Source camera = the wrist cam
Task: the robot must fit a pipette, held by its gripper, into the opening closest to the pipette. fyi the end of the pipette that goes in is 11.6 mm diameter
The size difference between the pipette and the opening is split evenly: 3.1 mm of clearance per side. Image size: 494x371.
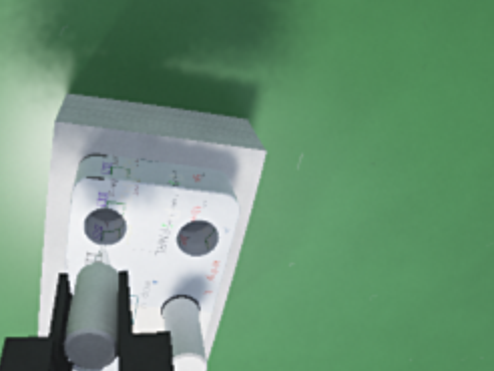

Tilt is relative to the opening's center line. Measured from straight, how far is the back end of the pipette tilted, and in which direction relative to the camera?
2°, toward the camera
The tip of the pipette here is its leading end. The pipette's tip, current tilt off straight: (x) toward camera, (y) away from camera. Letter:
y
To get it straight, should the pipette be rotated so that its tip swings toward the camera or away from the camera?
Toward the camera
